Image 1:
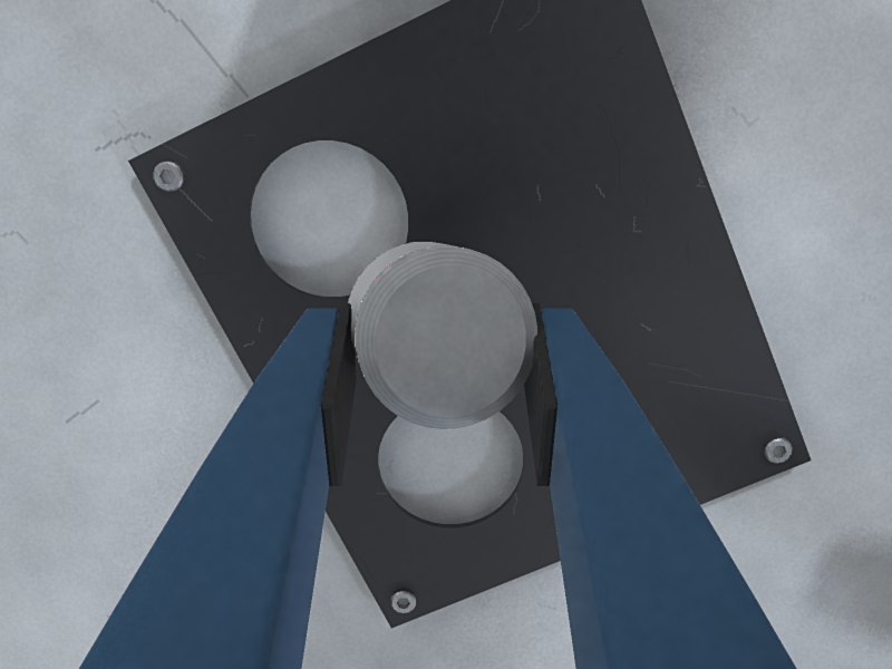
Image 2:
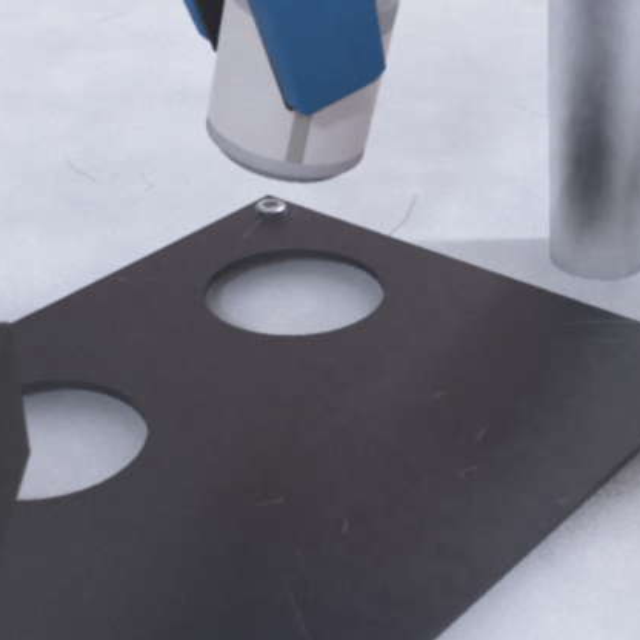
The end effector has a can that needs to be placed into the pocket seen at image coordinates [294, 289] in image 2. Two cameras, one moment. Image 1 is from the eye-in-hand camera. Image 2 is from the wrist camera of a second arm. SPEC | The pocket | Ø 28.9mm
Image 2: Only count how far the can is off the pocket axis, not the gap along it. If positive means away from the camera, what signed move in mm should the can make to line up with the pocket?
+19 mm
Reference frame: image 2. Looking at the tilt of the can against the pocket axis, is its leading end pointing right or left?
Left
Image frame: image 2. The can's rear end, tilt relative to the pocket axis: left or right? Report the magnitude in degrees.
Right, 12°
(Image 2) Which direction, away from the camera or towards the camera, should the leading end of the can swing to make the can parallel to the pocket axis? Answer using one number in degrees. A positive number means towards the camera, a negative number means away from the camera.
+5
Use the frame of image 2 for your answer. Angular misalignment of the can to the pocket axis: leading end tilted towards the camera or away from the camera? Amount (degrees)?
Away, 5°
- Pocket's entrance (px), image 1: (328, 221)
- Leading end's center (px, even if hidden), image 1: (420, 315)
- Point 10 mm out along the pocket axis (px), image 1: (321, 231)
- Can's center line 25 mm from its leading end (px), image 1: (449, 339)
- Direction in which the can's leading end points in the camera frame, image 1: [-0.16, -0.13, 0.98]
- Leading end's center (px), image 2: (282, 149)
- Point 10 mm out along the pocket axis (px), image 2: (292, 233)
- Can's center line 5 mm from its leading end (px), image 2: (289, 117)
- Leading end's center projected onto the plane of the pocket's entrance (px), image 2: (289, 351)
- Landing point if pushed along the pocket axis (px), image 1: (424, 268)
